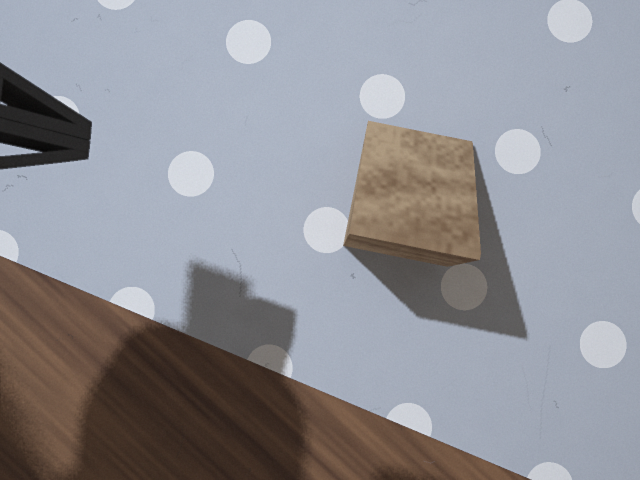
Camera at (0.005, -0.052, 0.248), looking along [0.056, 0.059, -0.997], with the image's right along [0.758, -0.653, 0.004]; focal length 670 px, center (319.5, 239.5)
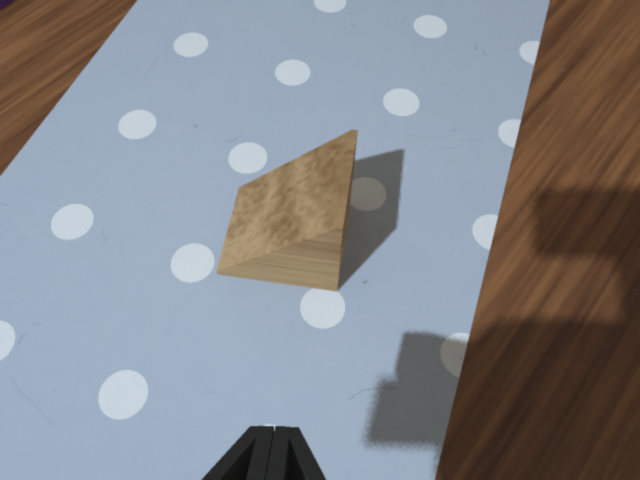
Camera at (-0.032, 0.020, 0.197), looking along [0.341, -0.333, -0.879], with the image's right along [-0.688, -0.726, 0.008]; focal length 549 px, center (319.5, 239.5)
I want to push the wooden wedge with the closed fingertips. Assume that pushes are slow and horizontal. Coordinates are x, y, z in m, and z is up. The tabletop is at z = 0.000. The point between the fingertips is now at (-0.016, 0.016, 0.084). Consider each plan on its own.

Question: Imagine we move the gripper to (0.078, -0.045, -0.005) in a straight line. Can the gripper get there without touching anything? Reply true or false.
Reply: false

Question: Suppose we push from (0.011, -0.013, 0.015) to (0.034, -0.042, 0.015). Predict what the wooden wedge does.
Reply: It slides, and turns counterclockwise by about 10° (seen from above).

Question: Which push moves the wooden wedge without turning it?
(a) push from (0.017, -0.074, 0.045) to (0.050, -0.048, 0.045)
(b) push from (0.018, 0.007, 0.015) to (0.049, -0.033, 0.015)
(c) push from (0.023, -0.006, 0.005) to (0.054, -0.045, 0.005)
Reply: (a)

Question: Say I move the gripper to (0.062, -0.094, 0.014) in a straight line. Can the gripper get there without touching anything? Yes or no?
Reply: No

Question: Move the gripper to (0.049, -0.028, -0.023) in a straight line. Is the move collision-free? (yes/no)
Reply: no
